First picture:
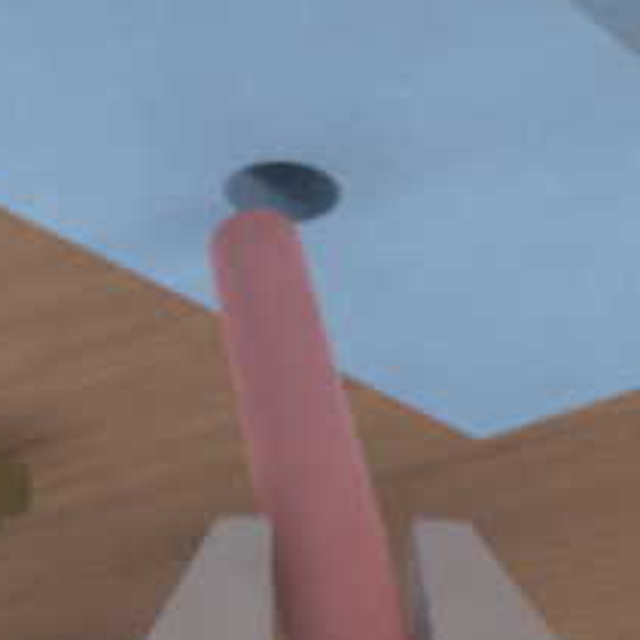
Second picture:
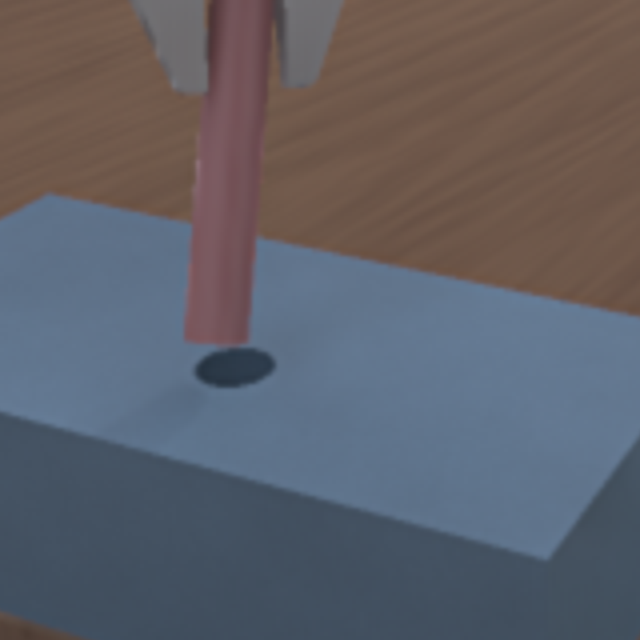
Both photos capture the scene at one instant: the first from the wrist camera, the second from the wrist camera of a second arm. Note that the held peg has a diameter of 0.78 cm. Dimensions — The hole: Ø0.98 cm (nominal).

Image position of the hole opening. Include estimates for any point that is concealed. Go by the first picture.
(282, 193)
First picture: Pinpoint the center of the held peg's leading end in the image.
(254, 245)
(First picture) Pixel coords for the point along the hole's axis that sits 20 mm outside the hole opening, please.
(272, 414)
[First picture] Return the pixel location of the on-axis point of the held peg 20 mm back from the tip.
(296, 419)
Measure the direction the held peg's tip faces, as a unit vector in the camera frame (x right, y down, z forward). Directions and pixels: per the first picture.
[-0.16, -0.56, 0.81]
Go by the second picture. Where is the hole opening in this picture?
(234, 367)
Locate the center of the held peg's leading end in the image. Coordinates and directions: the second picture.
(216, 341)
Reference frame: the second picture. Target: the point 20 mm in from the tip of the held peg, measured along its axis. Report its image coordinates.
(228, 176)
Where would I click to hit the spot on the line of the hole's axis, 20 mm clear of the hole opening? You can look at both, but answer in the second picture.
(223, 219)
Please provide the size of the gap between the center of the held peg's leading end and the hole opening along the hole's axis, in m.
0.0046
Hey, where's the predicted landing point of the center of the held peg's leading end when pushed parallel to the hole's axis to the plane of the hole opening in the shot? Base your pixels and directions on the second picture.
(218, 374)
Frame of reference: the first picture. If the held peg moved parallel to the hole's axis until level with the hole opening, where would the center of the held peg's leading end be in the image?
(256, 199)
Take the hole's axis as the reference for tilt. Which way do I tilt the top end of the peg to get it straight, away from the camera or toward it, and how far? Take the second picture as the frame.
Toward the camera, 22 degrees
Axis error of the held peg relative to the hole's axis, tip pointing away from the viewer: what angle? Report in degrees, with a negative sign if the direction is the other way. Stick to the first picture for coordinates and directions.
21
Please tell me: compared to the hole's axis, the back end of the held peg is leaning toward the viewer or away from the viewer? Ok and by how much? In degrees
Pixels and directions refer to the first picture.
21° toward
